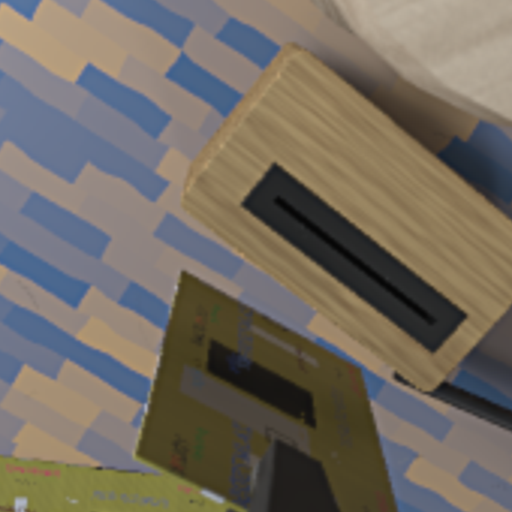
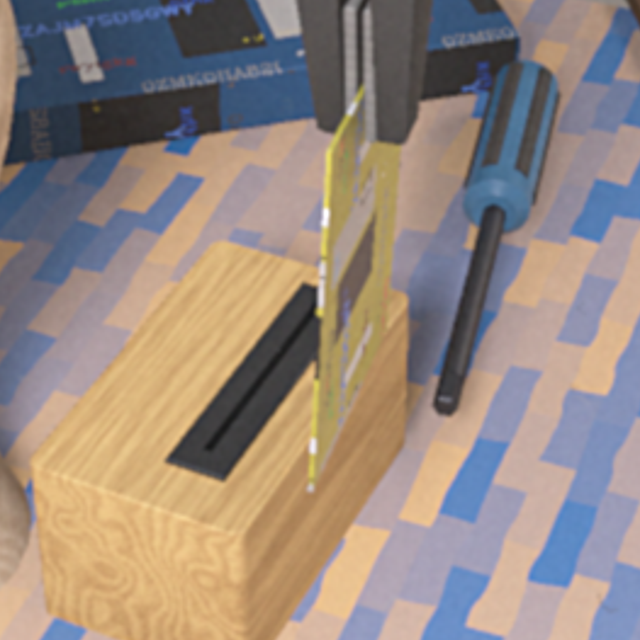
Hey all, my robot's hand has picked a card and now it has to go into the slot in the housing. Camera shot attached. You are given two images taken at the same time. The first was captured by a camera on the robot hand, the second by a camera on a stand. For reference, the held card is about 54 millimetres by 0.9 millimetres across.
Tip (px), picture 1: [272, 320]
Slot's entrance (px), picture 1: [357, 262]
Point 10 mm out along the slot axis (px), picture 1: [362, 274]
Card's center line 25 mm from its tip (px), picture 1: [274, 363]
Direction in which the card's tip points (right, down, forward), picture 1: [-0.02, -0.30, 0.95]
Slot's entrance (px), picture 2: [265, 373]
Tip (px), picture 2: [349, 407]
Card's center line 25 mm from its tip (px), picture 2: [355, 317]
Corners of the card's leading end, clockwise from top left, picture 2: [381, 333], [385, 334], [314, 487], [310, 486]
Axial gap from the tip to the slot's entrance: 6.7 mm
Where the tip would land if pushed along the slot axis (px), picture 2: [349, 431]
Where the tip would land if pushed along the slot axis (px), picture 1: [271, 311]
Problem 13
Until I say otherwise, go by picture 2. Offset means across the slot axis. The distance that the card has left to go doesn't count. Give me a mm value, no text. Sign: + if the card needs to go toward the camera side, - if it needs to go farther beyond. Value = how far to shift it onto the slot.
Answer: -18.9
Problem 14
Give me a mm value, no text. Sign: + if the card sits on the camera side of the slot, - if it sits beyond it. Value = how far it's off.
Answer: 18.9
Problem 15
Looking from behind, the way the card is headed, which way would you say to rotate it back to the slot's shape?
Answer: Clockwise.
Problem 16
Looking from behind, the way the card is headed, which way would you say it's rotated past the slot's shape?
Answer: Counterclockwise.
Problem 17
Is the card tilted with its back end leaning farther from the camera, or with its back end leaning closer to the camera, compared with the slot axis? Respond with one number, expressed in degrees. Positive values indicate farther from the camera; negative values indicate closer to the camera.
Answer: -1.1
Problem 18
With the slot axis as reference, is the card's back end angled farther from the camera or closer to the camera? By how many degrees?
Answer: 1.1 degrees closer
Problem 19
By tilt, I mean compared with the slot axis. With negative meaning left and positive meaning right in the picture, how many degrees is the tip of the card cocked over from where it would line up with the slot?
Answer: -2.6°
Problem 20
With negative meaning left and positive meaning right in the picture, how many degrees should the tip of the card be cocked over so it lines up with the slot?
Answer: 2.6°
